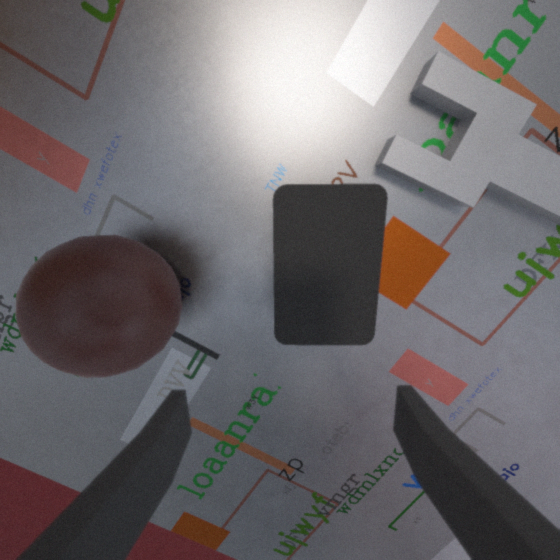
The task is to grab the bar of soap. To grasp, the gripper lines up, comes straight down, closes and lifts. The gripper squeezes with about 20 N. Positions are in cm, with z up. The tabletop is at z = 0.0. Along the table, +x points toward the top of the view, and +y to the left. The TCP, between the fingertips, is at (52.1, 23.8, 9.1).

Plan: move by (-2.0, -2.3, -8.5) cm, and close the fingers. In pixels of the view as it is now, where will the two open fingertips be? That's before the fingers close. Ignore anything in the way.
(274, 337) and (377, 335)

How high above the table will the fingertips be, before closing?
0.5 cm

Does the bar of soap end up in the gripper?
No
